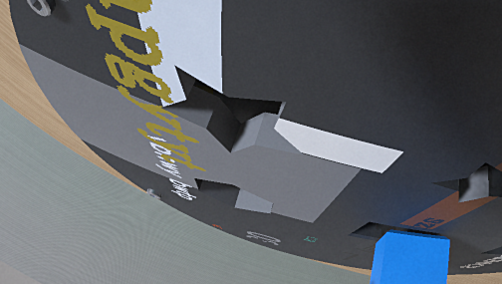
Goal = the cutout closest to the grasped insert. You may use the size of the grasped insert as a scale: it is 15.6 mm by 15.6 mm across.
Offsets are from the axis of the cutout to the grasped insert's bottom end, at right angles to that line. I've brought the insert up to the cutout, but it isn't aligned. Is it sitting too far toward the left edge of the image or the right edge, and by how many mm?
The right edge, 4.7 mm
